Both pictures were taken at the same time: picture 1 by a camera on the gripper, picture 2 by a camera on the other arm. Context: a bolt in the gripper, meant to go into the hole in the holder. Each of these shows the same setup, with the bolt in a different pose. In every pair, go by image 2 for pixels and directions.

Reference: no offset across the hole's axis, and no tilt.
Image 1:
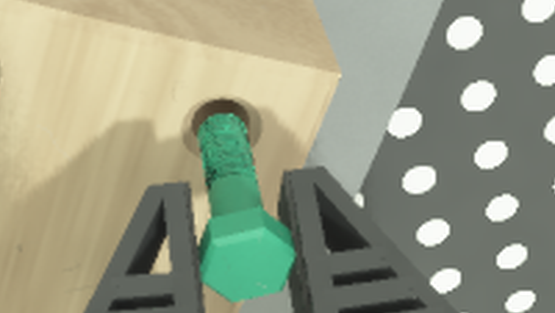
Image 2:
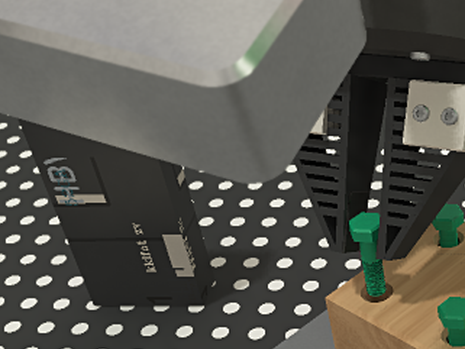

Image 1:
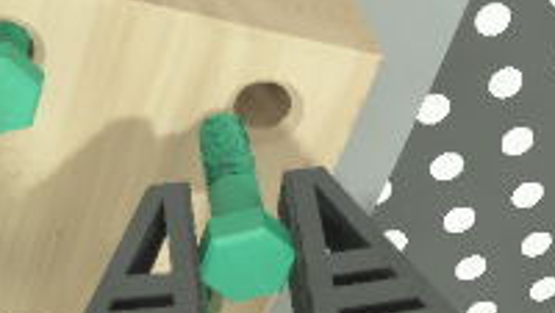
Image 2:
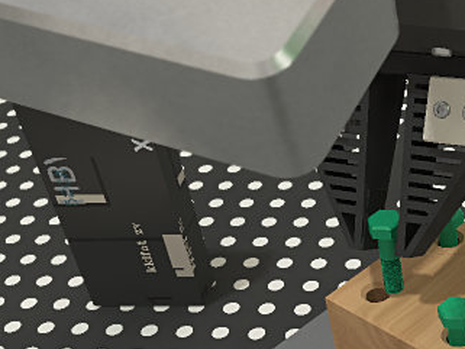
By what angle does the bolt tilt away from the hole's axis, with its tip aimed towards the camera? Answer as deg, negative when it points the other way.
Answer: 0

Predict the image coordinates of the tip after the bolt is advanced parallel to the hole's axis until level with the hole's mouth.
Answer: [394, 292]

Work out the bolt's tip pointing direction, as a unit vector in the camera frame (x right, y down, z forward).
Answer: [0.10, 0.76, 0.64]

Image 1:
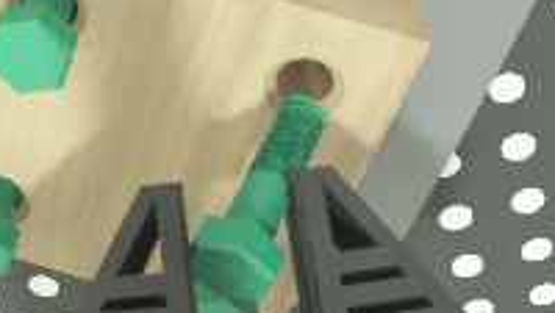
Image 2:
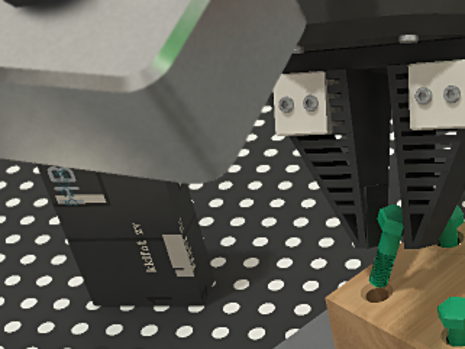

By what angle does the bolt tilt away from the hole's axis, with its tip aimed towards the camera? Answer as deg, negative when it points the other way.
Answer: -3

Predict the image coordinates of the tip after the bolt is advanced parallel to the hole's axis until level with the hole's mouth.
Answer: [379, 288]

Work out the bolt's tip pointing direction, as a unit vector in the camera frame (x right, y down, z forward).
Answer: [-0.24, 0.74, 0.63]

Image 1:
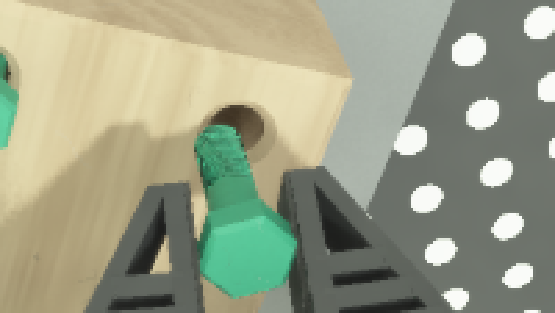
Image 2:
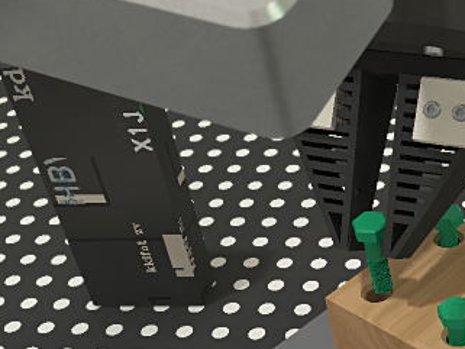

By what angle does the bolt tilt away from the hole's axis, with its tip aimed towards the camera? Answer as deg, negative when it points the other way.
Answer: -3

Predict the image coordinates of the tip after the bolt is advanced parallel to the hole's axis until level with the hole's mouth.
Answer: [384, 294]

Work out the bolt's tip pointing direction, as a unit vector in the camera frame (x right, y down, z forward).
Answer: [0.13, 0.72, 0.68]

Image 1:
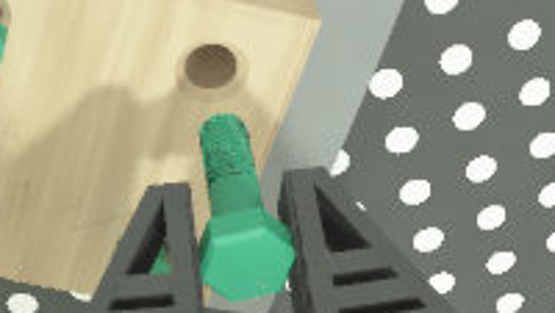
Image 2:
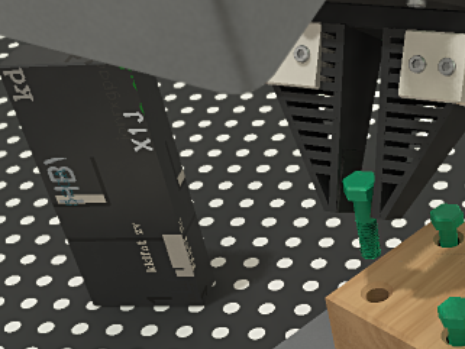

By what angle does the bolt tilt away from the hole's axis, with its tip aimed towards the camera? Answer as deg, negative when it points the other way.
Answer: 0

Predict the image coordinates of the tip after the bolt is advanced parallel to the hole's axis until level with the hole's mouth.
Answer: [376, 291]

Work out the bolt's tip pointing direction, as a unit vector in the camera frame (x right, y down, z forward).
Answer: [0.09, 0.76, 0.64]
